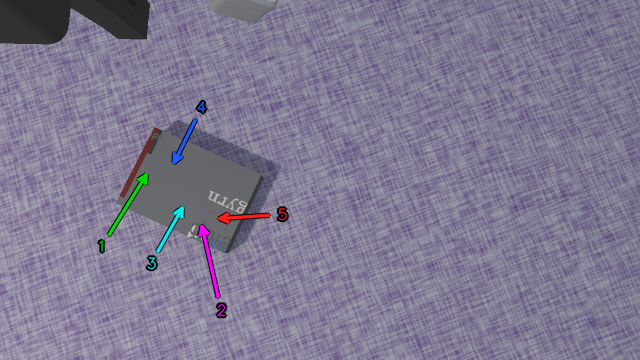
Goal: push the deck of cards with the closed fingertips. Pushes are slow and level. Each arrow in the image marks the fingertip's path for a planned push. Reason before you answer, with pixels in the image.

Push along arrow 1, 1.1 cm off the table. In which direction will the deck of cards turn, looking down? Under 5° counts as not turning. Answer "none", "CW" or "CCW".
Center of mass: (191, 190)
Path: (109, 234) to (146, 175)
Looking along the push, its line passes 3.4 cm left of the center of mass.
Pushing on the left turns it clockwise.
Answer: CW
